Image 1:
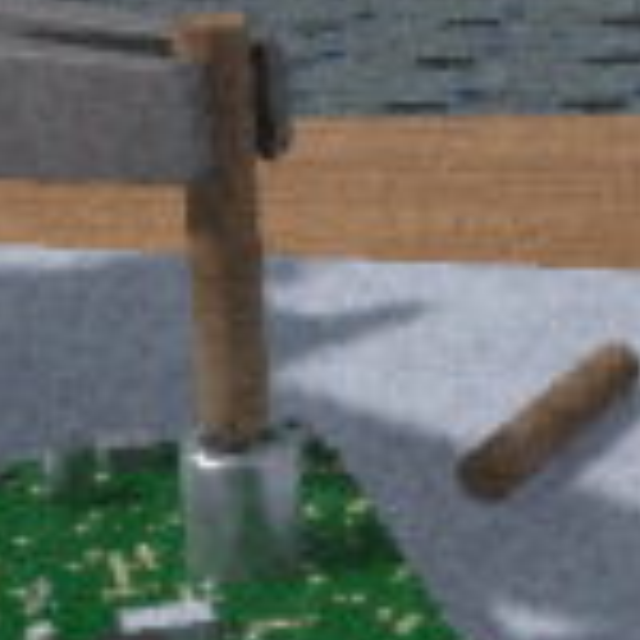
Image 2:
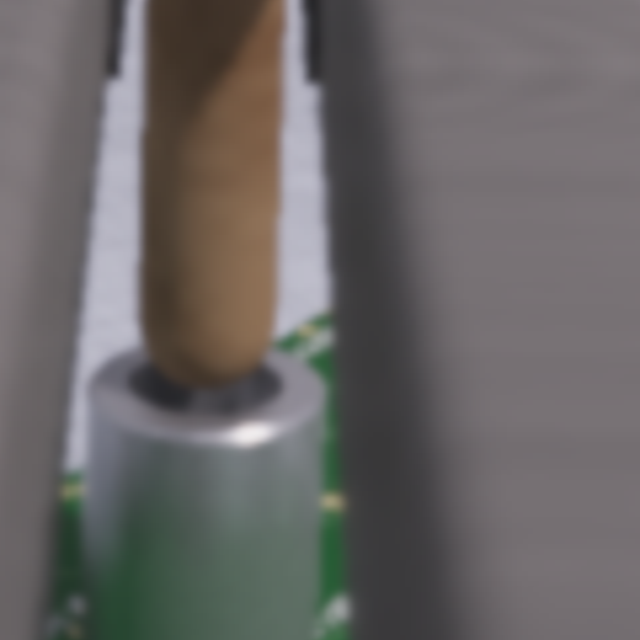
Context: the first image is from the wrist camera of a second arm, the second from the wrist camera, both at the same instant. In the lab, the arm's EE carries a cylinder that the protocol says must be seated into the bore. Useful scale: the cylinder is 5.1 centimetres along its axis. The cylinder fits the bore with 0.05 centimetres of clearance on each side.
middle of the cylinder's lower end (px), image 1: (236, 438)
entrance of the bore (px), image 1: (237, 439)
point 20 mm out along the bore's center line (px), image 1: (227, 282)
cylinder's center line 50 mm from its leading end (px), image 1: (210, 29)
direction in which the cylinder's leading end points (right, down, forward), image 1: [0.08, 0.90, 0.42]
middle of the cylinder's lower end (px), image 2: (205, 381)
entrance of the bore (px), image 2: (205, 382)
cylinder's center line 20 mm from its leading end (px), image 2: (213, 64)
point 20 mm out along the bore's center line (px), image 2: (213, 66)
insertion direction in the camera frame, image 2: [-0.03, 0.98, 0.17]
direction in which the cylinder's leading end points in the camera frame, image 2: [-0.03, 0.98, 0.17]
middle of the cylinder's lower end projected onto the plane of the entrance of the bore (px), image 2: (205, 383)
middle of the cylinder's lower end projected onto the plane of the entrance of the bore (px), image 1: (236, 439)

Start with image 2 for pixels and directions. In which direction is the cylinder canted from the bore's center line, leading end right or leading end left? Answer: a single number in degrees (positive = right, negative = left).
0
